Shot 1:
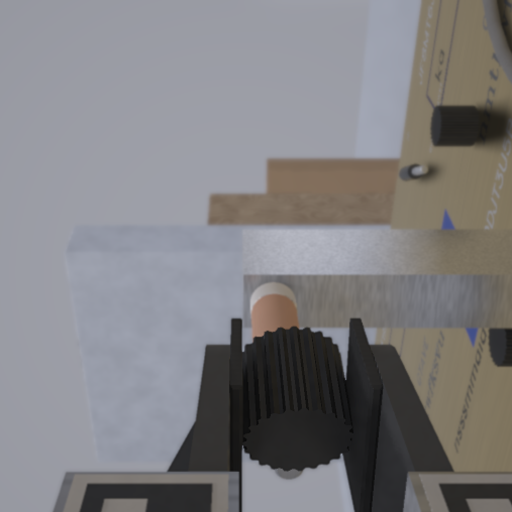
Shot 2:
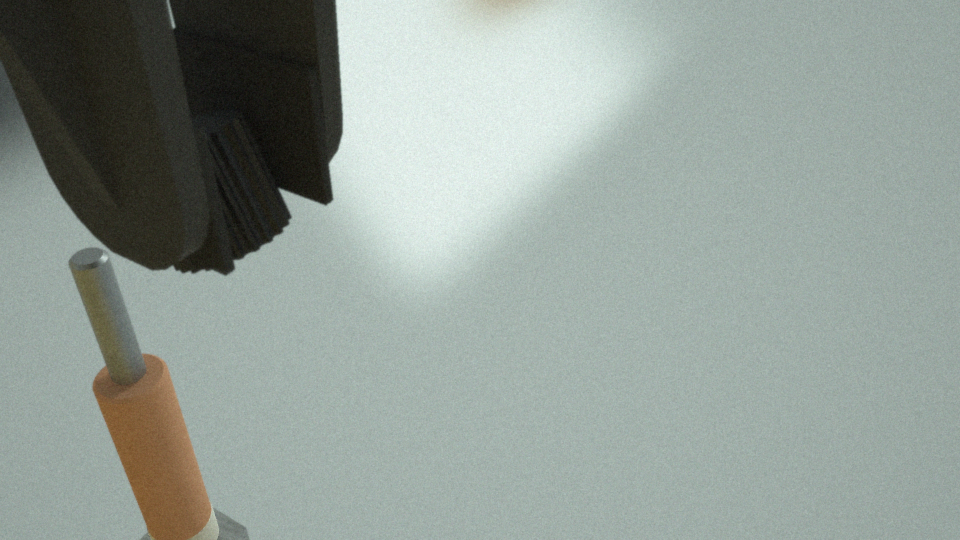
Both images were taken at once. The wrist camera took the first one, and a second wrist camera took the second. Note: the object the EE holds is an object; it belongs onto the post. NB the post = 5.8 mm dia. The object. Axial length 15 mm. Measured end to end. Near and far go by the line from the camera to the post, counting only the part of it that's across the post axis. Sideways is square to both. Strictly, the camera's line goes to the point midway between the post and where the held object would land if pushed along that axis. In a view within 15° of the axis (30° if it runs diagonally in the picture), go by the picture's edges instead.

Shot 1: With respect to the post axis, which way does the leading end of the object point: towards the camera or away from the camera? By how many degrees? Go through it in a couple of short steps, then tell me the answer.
Leading end at (289, 360)
10 mm back along its center line: (295, 413)
If it were straight, that would be at (294, 396)
The difference has a component of 20.0 px away from the camera
At about 5.78 px/mm, that's 20.0 / 5.78 = 3.5 mm
Its rear end leans asin(3.5 / 10) = 20° that way, so its leading end points towards the camera
So: towards, 20 deg
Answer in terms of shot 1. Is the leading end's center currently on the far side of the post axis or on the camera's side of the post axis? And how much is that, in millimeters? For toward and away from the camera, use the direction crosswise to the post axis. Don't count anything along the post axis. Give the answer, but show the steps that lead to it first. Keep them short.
Shot 1: leading end at (289, 360), post at (289, 469)
Shot 2: leading end at (233, 240), post at (87, 255)
Let g be the gap along the axis, d the offset away from shot 1's camera, and s the offset to the right in shot 1
s ≈ 2.1 mm
In shot 1 it looks -16.4 mm out along the axis: 0.63 g + 0.77 d - 0.01 s = -16.4
In shot 2 it looks -3.1 mm out along the axis: 0.85 g + 0.44 d - 0.3 s = -3.1
Solving: g = 14.1 mm, d = -32.8 mm
So: camera's side, 32.8 mm
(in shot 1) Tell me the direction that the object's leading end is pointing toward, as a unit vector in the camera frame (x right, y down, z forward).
[-0.03, -0.70, 0.72]
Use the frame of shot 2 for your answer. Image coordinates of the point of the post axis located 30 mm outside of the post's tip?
(22, 72)
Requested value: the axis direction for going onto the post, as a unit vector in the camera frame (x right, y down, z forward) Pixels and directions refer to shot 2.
[0.00, 0.80, 0.60]
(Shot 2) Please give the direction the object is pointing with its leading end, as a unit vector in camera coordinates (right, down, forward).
[0.31, 0.84, 0.45]
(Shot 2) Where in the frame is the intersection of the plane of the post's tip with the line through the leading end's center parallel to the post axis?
(251, 322)
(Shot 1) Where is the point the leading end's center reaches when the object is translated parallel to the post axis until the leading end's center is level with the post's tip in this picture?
(284, 318)
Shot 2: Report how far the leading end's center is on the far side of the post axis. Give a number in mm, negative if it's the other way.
-26.6
